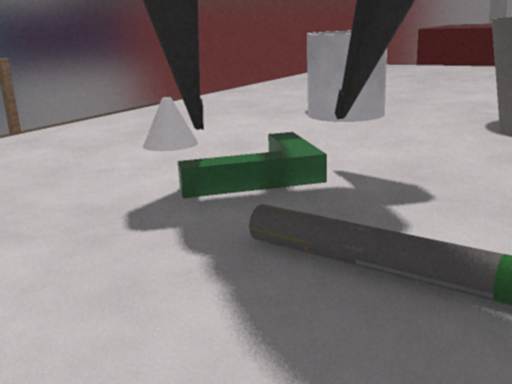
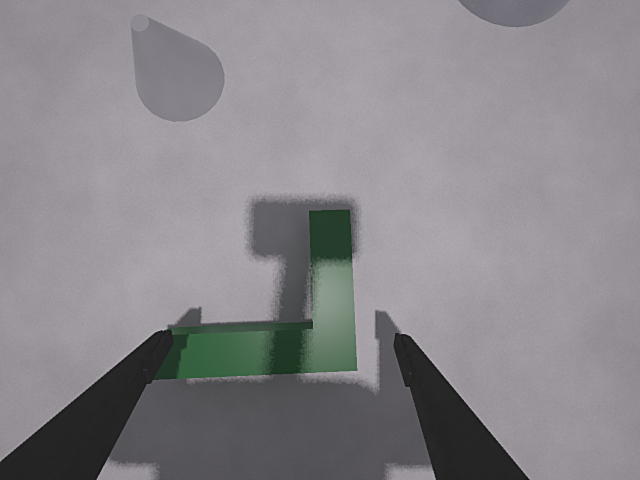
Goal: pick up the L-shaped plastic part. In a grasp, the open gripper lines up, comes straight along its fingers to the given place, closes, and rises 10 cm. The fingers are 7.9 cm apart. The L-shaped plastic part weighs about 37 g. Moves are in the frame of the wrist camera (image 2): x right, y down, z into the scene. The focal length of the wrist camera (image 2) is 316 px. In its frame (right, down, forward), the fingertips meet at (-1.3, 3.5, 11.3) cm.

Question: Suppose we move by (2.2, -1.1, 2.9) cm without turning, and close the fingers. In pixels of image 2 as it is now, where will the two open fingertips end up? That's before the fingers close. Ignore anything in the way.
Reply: (252, 291) and (427, 294)

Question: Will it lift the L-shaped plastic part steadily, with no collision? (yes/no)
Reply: yes

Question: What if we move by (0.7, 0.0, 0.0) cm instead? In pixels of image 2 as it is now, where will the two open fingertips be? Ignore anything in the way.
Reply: (193, 335) and (413, 339)

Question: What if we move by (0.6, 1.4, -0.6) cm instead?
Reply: (184, 381) and (417, 384)

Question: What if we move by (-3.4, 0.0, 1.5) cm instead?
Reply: (106, 324) and (301, 327)

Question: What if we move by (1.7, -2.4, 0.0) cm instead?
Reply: (221, 267) and (441, 271)
